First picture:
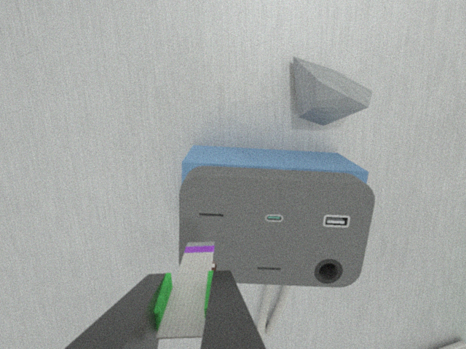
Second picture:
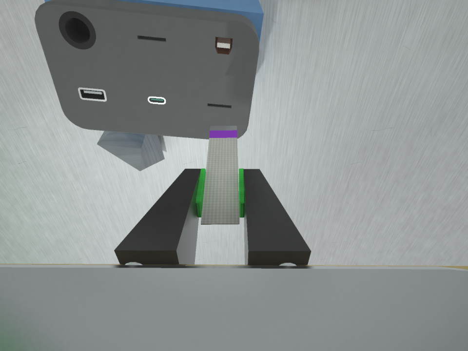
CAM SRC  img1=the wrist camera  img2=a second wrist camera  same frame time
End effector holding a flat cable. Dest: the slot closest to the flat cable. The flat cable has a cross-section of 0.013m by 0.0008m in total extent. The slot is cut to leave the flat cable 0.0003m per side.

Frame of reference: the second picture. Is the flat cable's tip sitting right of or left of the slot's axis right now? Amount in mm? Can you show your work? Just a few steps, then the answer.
Tip at (223,126), slot at (219,105)
Gap along the axis ≈ 27.0 mm
Pushed straight in, it lands at (225,102)
Its miss has a component of 5.3 px right
Scale that way ≈ 1.77 px/mm
Offset = 5.3 / 1.77 = 3.0 mm
So: Right, 3.0 mm
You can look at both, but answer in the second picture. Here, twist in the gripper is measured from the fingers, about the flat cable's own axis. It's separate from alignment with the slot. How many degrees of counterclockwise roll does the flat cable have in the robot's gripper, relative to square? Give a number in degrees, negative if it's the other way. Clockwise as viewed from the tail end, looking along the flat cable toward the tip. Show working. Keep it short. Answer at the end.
Across its tip, its midline runs from (210,126) to (236,126)
Square in the fingers, that would run from (210,126) to (236,126)
So it's rolled about 0°
So: 0
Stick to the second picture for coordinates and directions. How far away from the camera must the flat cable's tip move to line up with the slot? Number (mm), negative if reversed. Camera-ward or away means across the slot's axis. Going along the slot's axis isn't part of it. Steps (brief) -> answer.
The second picture: tip at (223,126), slot at (219,105)
The first picture: tip at (201,242), slot at (211,215)
Let g be the gap along the axis, d the offset away from the second picture's camera, and s the offset to the right in the second picture
s ≈ 3.0 mm
In the second picture it looks 9.5 mm out along the axis: 0.44 g + 0.9 d - 0.02 s = 9.5
In the first picture it looks 13.6 mm out along the axis: 0.4 g - 0.91 d + 0.1 s = 13.6
Solving: g = 27.2 mm, d = -2.7 mm
So: 2.7
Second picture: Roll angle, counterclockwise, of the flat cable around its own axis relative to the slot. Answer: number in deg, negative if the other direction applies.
6
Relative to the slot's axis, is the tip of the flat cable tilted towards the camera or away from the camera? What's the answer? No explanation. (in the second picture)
Towards
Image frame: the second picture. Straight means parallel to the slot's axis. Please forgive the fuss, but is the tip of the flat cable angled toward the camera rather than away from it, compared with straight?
Yes
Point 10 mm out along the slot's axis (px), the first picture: (210,222)
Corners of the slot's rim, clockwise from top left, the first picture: (199,213), (223,214), (223,216), (199,215)
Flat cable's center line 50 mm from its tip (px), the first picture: (184,314)
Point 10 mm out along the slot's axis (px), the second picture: (218,114)
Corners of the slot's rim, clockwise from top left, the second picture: (207,103), (231,105), (231,108), (207,106)
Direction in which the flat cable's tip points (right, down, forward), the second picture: [-0.01, -0.67, 0.74]
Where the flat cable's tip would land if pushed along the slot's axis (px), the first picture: (205,219)
